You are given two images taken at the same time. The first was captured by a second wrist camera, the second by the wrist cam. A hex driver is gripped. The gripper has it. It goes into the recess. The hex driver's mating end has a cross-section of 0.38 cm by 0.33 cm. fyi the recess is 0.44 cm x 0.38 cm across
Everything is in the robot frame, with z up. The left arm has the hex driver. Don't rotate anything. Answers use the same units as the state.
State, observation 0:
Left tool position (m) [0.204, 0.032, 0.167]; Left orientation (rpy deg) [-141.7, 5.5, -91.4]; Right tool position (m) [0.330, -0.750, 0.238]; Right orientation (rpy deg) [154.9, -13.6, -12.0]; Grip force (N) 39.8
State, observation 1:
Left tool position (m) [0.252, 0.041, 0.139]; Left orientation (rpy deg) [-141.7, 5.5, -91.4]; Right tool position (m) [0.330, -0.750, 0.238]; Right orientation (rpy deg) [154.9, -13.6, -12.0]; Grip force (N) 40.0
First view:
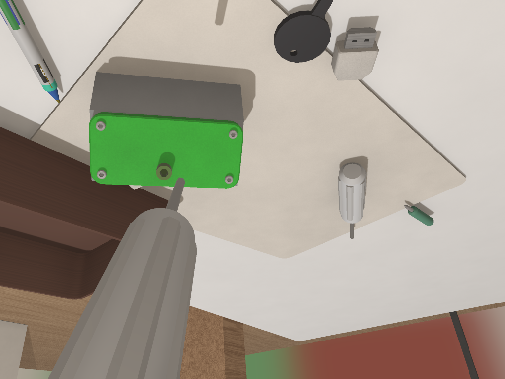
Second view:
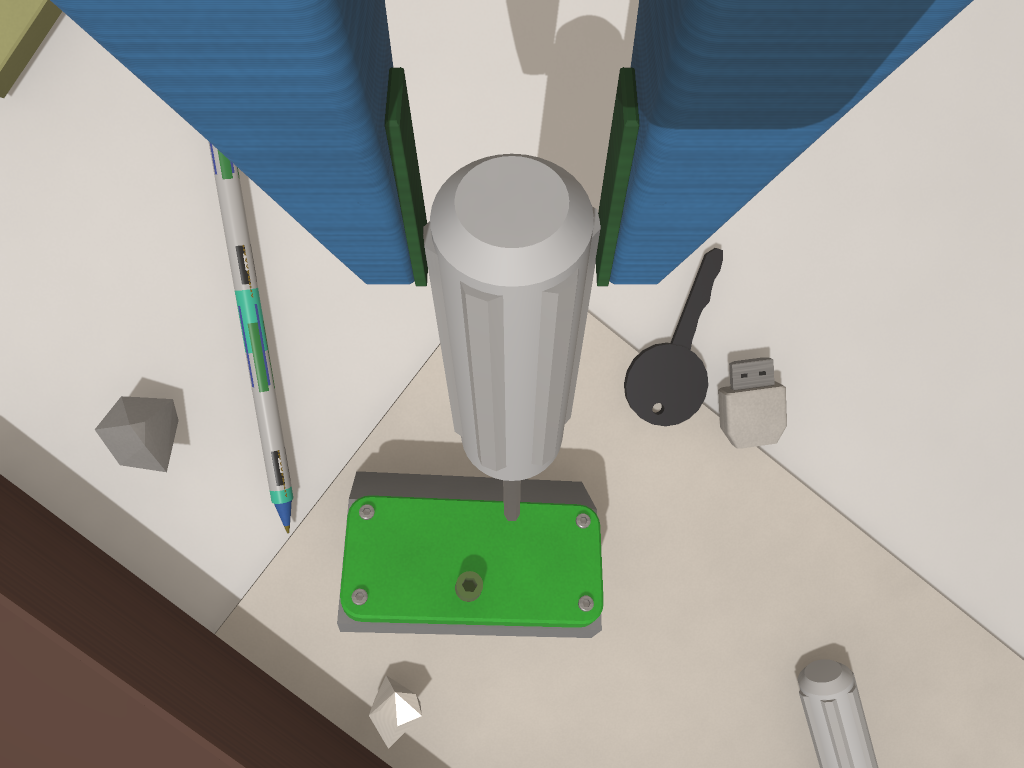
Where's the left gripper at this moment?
[0.252, 0.041, 0.139]

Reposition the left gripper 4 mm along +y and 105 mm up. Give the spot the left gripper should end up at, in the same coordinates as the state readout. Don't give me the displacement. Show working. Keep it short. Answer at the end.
Now at [0.252, 0.041, 0.139]
Move by [0.000, 0.004, 0.105]
x: 0.252 + 0.000 = 0.252
y: 0.041 + 0.004 = 0.045
z: 0.139 + 0.105 = 0.244
So: [0.252, 0.045, 0.244]

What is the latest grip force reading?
40.0 N
